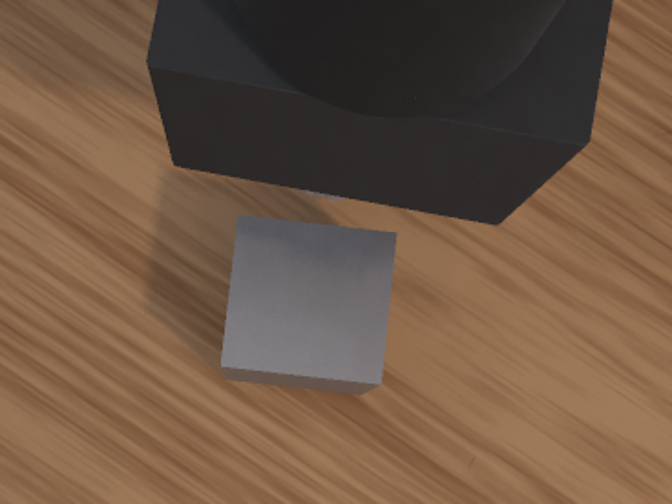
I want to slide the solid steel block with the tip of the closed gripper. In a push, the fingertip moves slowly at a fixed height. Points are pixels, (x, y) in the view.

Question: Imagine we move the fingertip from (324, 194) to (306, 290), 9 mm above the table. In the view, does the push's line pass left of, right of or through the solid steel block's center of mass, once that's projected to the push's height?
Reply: Through it

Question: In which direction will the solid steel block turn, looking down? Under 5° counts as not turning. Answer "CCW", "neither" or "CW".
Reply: neither
